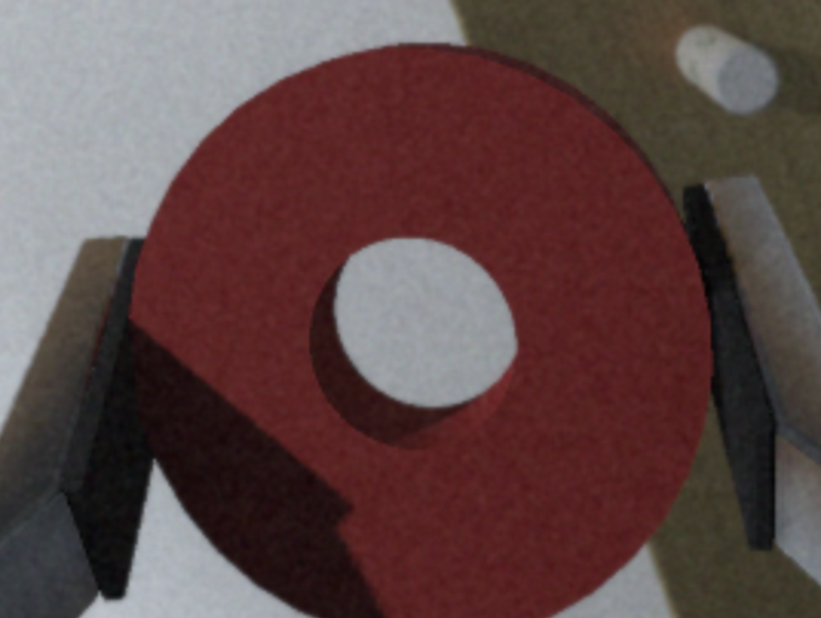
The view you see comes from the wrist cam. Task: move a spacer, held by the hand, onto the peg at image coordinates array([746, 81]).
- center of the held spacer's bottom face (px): (429, 310)
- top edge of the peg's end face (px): (746, 52)
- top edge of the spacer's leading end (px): (430, 42)
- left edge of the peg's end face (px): (717, 81)
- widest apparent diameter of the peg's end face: 59 px
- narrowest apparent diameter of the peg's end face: 58 px
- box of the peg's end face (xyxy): [717, 52, 776, 110]
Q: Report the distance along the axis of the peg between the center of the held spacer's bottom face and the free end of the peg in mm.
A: Can't tell exactly from nearly end-on: probably 71 to 91 mm. A side view would settle it.
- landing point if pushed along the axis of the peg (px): (446, 124)
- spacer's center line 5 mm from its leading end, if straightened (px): (427, 331)
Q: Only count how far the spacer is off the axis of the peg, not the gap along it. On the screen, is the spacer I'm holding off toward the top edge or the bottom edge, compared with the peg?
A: bottom
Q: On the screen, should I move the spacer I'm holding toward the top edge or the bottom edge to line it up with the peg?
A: top
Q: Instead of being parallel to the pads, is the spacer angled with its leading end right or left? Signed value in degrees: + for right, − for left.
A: 4
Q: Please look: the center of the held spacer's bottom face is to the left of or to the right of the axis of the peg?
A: left
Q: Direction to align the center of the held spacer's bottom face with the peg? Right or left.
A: right
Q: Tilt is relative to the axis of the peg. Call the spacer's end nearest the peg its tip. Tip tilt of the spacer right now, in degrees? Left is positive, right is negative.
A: -6°
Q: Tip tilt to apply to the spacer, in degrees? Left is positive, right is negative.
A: +6°
